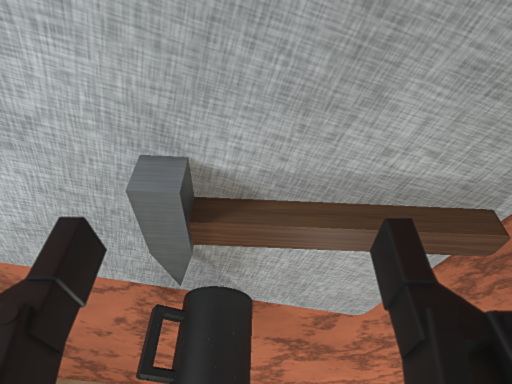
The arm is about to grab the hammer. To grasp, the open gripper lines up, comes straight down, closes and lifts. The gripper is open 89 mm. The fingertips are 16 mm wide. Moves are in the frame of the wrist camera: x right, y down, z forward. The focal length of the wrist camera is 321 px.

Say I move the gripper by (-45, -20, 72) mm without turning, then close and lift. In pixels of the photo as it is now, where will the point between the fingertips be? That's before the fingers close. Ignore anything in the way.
(161, 180)

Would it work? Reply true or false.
true

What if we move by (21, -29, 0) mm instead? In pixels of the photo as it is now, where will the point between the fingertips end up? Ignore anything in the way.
(300, 142)

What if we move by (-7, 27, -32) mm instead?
(194, 376)
